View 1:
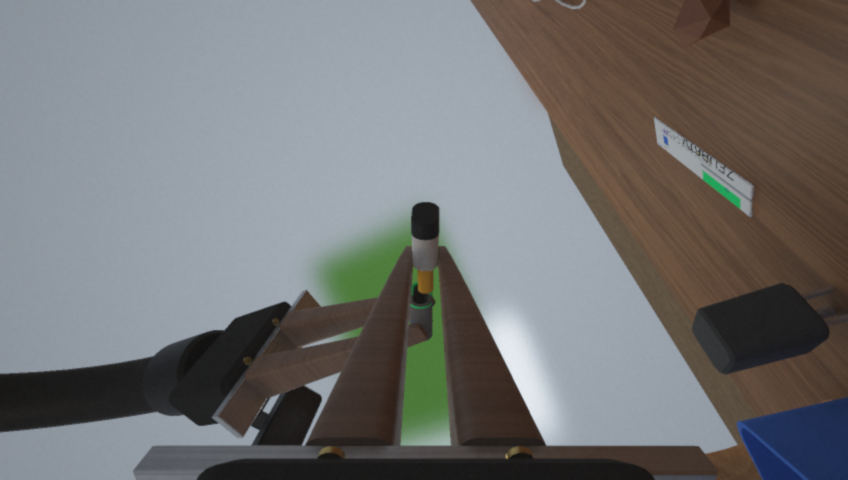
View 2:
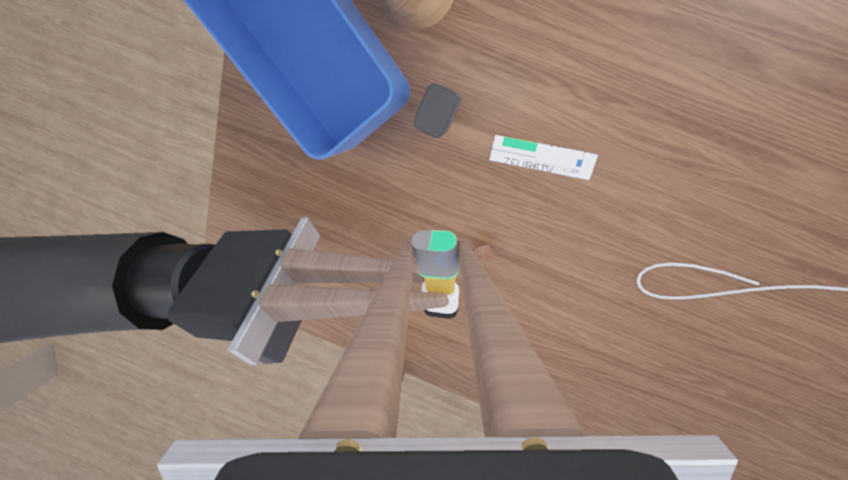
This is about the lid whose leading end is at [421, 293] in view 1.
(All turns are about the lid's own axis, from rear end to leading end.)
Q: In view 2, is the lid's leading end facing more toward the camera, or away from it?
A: Away

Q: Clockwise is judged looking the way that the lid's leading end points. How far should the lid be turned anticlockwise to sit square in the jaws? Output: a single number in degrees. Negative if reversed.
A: +10

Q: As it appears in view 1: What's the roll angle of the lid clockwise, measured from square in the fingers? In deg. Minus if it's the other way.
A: -10

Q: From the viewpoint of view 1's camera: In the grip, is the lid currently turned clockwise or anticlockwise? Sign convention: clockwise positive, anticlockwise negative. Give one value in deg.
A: -10
